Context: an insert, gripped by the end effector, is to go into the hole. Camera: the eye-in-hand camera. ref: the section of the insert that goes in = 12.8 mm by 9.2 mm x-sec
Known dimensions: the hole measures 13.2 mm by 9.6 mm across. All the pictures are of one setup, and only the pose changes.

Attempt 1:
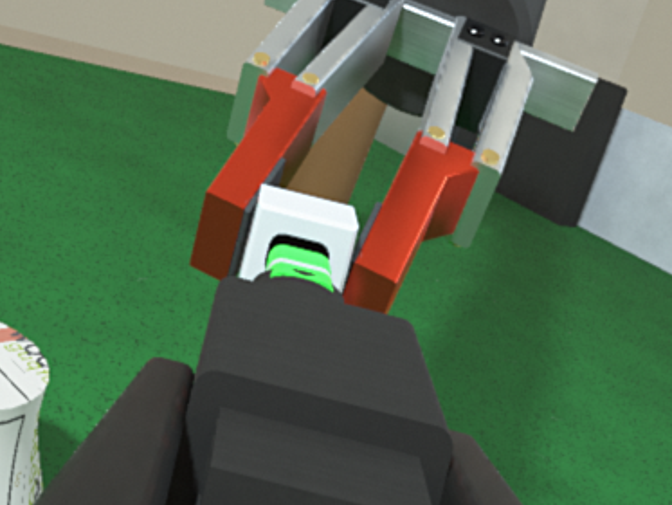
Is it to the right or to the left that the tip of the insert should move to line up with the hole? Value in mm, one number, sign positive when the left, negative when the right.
0
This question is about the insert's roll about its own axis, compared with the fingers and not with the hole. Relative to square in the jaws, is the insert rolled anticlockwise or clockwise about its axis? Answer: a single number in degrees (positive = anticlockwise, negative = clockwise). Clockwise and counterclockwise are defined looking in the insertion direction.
0
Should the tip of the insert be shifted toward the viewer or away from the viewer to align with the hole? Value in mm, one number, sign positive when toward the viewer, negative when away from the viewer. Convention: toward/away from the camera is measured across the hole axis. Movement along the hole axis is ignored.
0
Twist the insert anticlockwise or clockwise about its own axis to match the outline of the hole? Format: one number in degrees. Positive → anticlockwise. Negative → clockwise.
0
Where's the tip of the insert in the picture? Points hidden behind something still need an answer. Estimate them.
(297, 270)

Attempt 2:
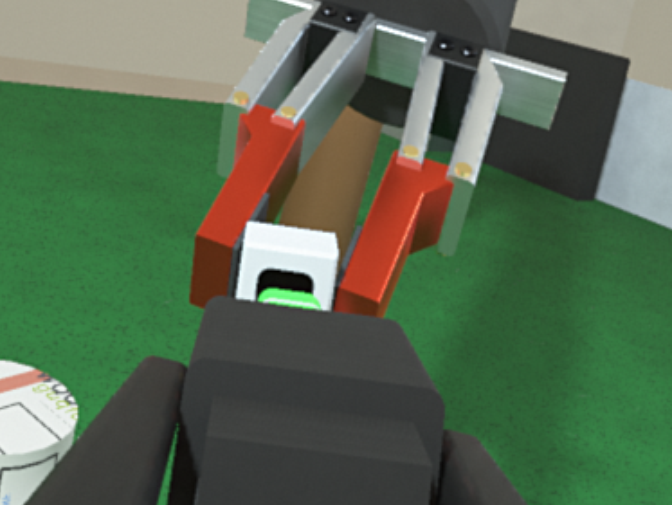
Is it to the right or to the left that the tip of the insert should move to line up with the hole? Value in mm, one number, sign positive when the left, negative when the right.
1
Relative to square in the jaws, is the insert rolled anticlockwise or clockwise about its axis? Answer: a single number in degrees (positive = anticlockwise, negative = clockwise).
6
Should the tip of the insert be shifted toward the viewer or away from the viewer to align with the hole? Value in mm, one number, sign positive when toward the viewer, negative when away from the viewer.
-3
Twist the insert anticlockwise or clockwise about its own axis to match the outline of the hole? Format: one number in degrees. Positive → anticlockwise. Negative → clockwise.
0
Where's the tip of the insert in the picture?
(288, 314)

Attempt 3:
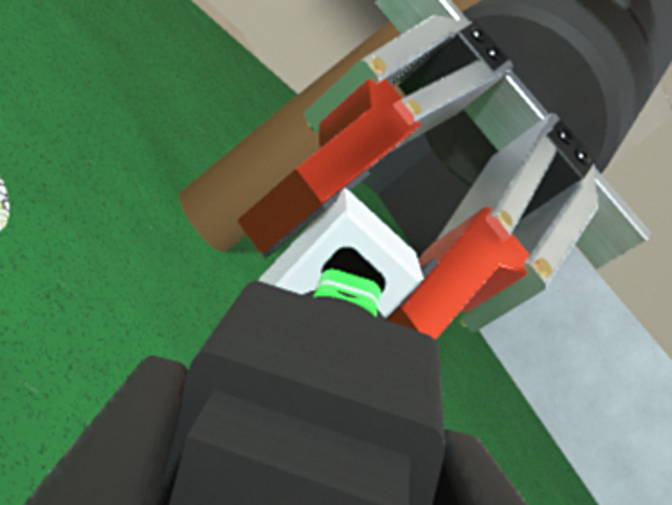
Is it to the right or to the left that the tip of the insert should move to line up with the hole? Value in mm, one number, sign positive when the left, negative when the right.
-2
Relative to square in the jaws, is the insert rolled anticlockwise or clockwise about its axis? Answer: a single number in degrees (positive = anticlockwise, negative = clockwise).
0
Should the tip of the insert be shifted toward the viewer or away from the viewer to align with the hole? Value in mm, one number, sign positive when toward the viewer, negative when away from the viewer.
1
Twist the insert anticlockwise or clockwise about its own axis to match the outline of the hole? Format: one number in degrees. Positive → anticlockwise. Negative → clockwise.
-29
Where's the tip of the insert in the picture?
(347, 297)

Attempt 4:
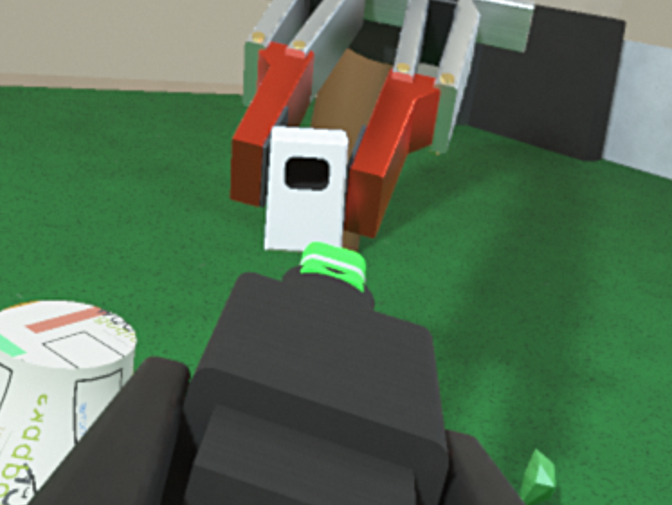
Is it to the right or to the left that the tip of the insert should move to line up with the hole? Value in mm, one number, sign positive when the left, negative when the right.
4
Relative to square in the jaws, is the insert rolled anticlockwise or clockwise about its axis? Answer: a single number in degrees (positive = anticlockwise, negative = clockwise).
-1
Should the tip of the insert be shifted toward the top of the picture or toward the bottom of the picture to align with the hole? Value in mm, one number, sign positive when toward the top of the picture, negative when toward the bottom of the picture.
3
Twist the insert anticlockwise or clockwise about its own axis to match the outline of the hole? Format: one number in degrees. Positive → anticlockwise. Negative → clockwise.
12
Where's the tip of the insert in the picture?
(332, 267)

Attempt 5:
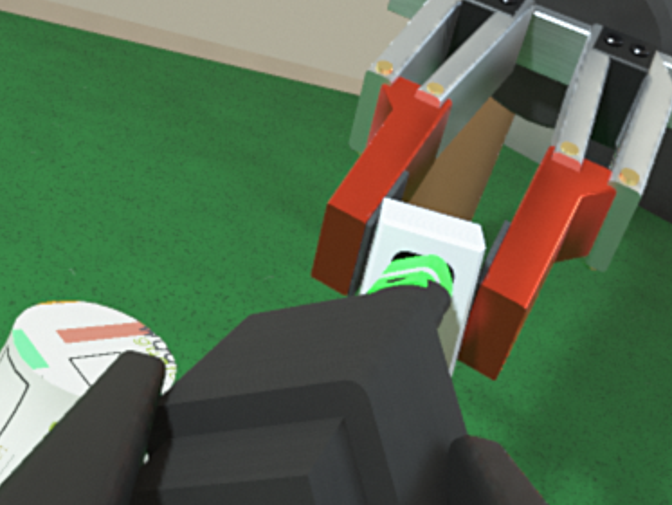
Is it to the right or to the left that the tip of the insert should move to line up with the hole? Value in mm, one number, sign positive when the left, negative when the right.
0
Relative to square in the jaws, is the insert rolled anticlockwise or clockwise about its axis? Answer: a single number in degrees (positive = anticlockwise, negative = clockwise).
32
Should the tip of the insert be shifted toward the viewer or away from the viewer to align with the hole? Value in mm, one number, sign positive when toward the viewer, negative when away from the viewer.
-2
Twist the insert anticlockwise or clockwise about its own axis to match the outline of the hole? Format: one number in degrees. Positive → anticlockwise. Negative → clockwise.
-31
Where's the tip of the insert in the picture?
(419, 279)

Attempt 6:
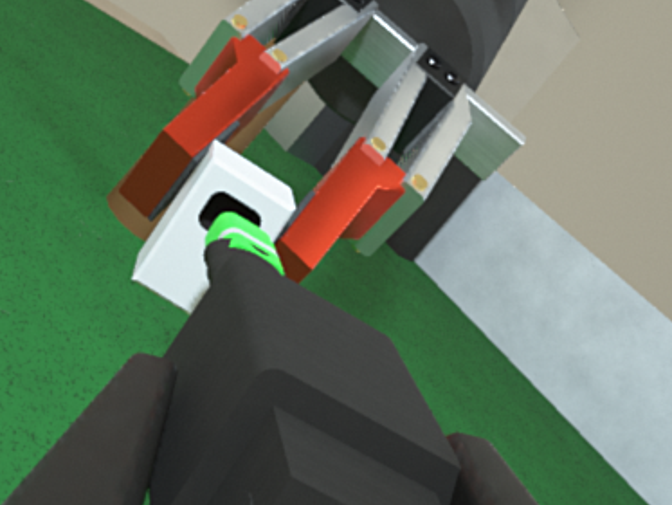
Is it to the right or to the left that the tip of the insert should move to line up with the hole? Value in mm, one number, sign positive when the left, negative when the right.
1
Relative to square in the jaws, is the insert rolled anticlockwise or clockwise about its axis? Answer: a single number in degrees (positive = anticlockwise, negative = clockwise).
-20
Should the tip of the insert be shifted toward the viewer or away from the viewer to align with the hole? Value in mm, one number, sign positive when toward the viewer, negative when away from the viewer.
-1
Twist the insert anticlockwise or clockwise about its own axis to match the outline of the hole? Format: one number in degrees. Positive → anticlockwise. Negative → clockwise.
0
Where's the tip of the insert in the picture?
(237, 240)

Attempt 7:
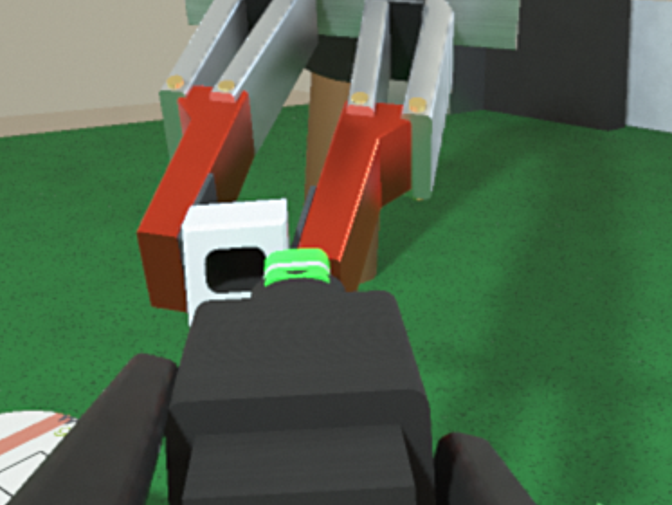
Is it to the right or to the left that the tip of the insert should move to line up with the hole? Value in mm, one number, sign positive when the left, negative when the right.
13
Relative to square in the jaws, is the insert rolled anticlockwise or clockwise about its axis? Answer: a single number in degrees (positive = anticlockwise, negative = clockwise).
17
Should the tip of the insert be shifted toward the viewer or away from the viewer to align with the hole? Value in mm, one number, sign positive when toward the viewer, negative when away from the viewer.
-2
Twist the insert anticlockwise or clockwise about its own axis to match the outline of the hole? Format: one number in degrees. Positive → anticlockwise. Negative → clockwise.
1
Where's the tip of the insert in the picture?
(297, 270)

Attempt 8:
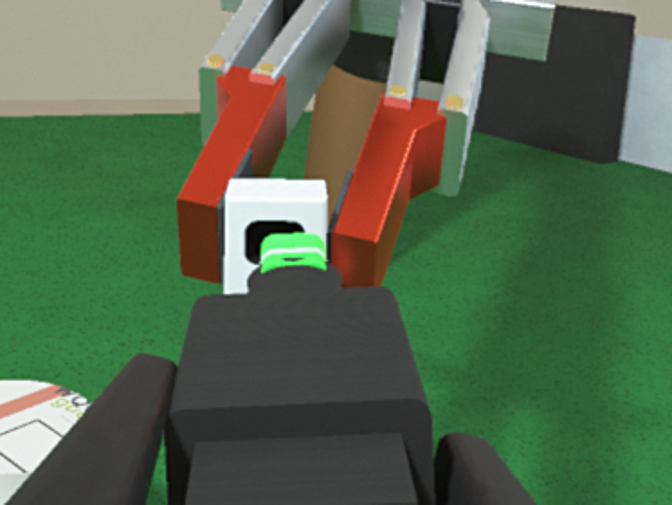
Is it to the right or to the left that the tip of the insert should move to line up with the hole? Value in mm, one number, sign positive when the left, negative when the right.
4
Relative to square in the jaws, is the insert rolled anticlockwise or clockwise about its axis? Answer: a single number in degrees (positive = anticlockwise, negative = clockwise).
17
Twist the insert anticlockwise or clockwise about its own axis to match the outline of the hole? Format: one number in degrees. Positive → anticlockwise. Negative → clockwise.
-3
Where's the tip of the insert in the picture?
(293, 255)
